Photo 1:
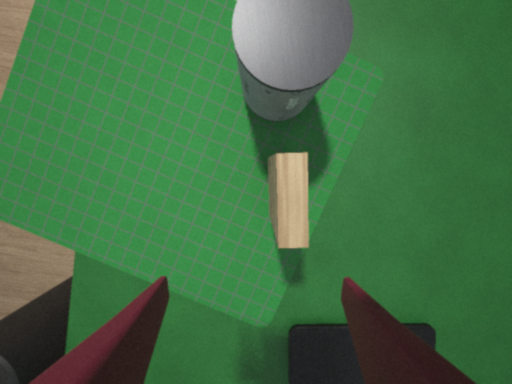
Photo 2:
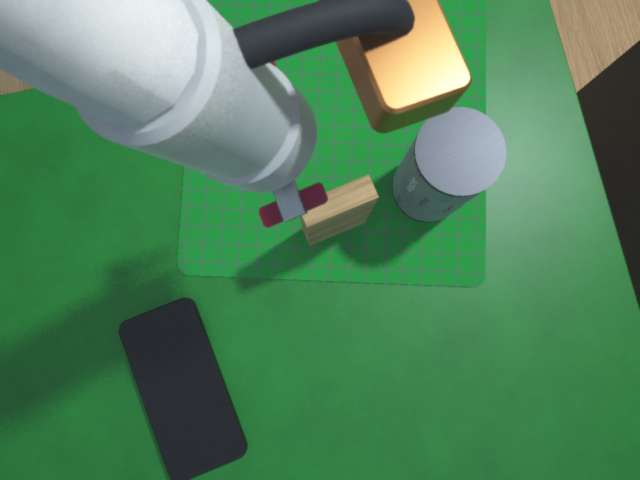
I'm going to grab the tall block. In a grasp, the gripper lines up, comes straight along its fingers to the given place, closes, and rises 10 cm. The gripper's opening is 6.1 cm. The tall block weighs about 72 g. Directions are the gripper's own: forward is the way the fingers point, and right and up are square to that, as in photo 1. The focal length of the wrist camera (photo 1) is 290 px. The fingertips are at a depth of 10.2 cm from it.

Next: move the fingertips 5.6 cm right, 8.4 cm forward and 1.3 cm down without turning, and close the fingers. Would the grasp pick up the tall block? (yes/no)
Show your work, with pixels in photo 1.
Open fingertips: [295, 218] and [390, 218]
Their height above the table: 10.4 cm
Way in: a finger hits the tall block at [296, 236].
Answer: no

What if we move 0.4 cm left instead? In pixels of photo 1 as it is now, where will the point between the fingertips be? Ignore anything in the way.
[244, 287]

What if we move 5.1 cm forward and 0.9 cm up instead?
[255, 206]

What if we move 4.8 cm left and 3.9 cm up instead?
[98, 181]

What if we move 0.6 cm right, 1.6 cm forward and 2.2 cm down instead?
[269, 305]
